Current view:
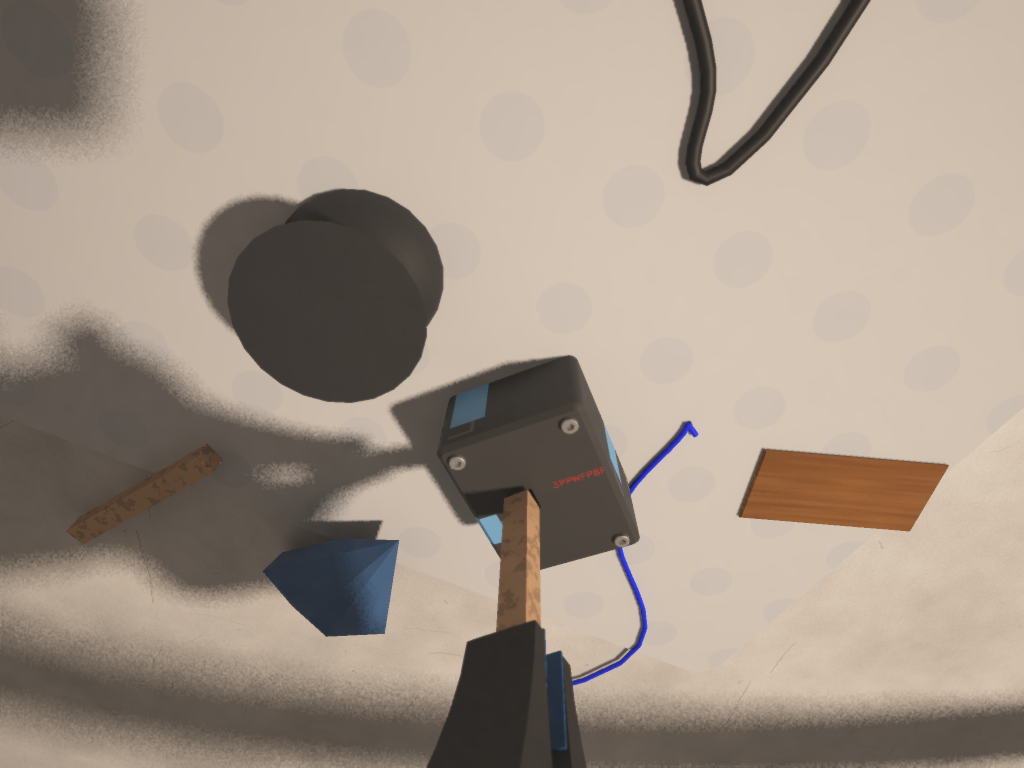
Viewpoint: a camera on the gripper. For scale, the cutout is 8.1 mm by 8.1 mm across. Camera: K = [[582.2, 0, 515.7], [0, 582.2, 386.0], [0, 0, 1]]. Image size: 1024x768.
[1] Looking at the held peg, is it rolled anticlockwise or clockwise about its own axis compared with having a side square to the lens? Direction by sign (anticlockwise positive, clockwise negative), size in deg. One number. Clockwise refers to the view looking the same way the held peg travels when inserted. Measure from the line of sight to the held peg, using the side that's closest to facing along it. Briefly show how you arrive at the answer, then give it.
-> Across its leading end, its midline runs from (510, 506) to (533, 497)
Square to the camera, that would run from (508, 501) to (534, 502)
So it's rolled about 28° anticlockwise
=> 28
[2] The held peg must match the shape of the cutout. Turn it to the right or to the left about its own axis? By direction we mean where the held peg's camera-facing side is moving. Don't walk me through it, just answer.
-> right
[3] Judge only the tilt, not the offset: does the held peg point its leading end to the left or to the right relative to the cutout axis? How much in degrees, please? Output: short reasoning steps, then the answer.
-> Leading end at (521, 502)
30 mm back along its center line: (519, 581)
If it were straight, that would be at (519, 581)
The difference has a component of 0.0 px to the left
At about 3.88 px/mm, that's 0.0 / 3.88 = 0.0 mm
Its rear end leans asin(0.0 / 30) = 0° that way
=> 0 degrees
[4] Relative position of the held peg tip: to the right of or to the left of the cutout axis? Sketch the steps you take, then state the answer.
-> Leading end at (521, 502), cutout at (523, 502)
Gap along the axis ≈ 1.7 mm
Pushed straight in, it lands at (521, 498)
Its miss has a component of 2.0 px to the left
Scale that way ≈ 3.28 px/mm
Offset = 2.0 / 3.28 = 0.6 mm
=> left
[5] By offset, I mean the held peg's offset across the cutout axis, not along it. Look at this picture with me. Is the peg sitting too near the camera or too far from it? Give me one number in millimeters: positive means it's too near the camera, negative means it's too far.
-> +1.4 mm
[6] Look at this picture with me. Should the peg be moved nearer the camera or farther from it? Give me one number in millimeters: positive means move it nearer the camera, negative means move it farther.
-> -1.4 mm
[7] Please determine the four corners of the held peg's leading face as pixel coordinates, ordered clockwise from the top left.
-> (504, 497), (527, 488), (539, 506), (516, 515)
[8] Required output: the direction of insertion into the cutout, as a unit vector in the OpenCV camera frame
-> [0.02, -0.51, 0.86]
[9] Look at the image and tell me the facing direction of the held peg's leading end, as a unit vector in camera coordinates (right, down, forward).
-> [0.02, -0.51, 0.86]
